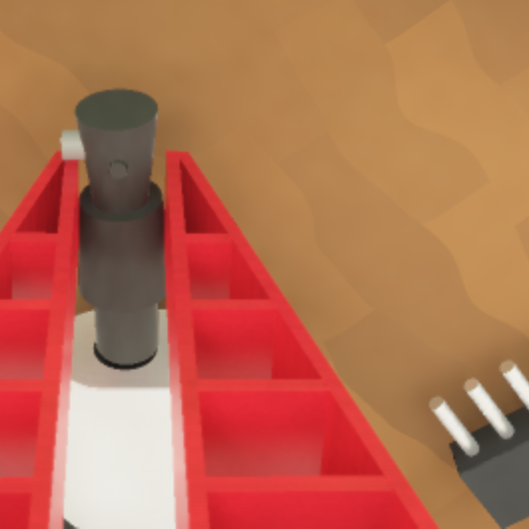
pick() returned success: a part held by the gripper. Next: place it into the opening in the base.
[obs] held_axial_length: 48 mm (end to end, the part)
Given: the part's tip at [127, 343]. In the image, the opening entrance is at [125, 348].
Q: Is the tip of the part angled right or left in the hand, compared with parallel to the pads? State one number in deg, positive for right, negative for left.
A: 3
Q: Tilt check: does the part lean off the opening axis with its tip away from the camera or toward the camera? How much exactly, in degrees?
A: 0°
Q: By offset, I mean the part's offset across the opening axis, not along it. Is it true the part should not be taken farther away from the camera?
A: No
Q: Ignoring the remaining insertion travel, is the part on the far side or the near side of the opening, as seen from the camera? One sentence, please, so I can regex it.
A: It is on the near side.
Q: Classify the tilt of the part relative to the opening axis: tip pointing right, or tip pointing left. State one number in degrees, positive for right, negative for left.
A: 3
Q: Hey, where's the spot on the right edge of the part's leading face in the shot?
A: [157, 342]
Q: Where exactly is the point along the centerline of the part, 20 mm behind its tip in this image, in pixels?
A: [123, 253]
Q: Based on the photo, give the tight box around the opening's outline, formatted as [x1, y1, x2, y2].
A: [93, 327, 157, 369]
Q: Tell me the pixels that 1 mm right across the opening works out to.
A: 5.5
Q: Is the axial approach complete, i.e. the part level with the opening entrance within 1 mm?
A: No
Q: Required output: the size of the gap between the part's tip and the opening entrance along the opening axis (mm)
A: 4
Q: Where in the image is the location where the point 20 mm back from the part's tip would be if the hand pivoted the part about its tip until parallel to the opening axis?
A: [128, 252]
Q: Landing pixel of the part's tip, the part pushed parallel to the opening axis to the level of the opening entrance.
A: [127, 362]
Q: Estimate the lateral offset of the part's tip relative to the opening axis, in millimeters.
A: 4
